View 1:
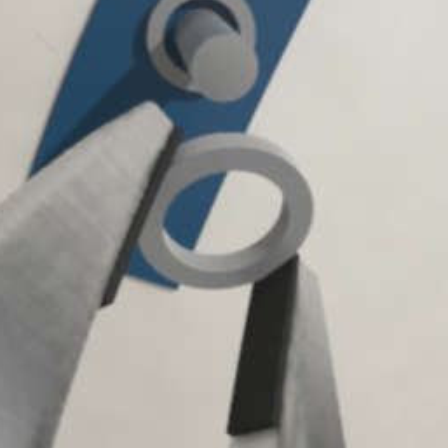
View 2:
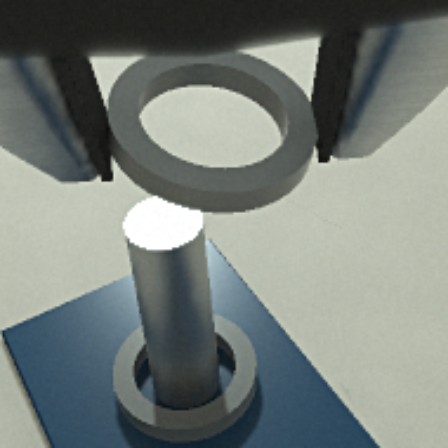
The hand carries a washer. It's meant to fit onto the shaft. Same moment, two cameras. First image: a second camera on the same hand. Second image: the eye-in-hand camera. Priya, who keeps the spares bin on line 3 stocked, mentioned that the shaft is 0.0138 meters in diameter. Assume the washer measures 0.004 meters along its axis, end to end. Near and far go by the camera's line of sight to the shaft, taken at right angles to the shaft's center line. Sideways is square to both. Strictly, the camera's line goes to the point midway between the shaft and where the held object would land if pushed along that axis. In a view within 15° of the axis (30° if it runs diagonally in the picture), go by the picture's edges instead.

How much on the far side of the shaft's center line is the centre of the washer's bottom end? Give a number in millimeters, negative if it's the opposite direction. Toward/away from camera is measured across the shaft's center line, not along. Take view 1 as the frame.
13

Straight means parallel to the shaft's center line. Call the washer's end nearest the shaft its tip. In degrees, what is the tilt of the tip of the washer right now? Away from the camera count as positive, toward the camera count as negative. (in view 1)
-13.3°

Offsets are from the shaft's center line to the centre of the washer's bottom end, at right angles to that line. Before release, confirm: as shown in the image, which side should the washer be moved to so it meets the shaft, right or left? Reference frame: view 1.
Right

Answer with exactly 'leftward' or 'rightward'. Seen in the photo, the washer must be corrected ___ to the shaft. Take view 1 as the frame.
rightward
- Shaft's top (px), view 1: (224, 68)
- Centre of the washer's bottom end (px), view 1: (221, 207)
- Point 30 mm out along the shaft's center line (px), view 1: (255, 109)
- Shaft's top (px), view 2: (163, 221)
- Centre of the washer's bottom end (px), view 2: (209, 134)
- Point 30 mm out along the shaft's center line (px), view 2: (142, 77)
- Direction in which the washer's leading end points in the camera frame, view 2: [-0.14, 0.72, 0.68]
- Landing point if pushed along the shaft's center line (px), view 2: (223, 278)
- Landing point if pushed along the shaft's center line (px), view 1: (199, 149)
